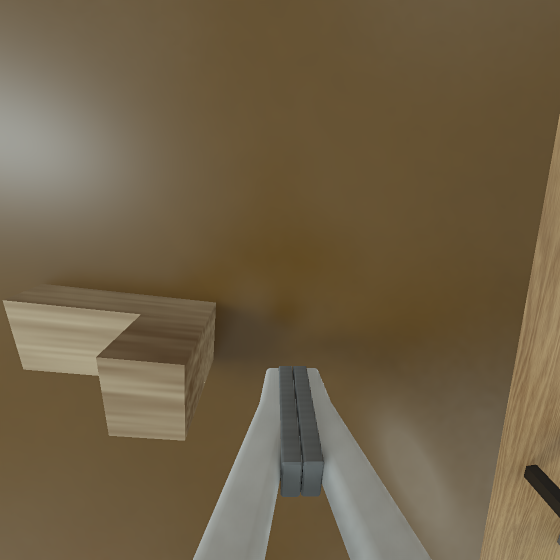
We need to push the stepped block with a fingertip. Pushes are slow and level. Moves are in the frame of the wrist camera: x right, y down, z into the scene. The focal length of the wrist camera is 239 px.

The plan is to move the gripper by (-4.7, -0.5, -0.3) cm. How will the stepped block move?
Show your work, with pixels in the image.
The push goes from (291, 379) to (177, 369).
In the image, it goes mostly left.
The center of mass is at (135, 346). Projected to the push's height, it's at (119, 364).
The push's line passes through the center of mass.
Pushing left, through the center of mass, slides it with almost no turn.
Answer: It slides along with almost no turn.
